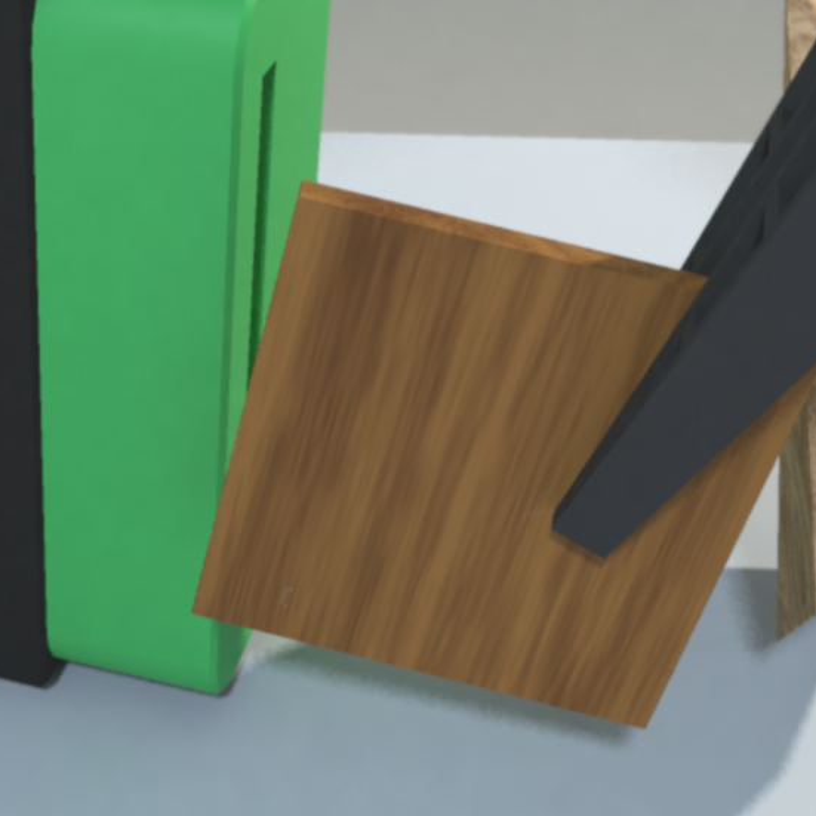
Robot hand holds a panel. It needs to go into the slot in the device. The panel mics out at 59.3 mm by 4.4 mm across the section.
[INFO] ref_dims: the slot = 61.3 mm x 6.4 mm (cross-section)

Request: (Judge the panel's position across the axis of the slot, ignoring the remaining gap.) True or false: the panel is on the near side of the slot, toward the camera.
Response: True
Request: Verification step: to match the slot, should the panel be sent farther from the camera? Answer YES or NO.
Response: YES
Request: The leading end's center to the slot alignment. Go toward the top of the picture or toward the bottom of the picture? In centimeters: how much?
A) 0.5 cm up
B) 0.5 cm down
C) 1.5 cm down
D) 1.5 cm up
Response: D
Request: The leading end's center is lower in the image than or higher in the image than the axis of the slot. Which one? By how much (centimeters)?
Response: Lower, 1.5 cm
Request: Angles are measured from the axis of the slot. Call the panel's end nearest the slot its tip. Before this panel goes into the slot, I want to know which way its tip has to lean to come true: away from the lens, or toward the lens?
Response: Away from the lens
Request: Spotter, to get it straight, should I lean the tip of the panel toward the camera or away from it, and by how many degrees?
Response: Away from the camera, 13°
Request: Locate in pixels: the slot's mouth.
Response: (257, 294)
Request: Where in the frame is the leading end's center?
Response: (242, 413)
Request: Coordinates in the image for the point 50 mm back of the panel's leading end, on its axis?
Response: (662, 517)
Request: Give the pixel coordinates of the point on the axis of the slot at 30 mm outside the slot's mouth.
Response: (488, 332)
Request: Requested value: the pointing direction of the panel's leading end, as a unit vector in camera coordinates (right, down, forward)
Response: [-0.97, -0.24, 0.05]
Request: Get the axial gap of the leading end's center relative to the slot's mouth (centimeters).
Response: 0.5 cm
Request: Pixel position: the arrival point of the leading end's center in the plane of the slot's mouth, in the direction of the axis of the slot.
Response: (197, 404)
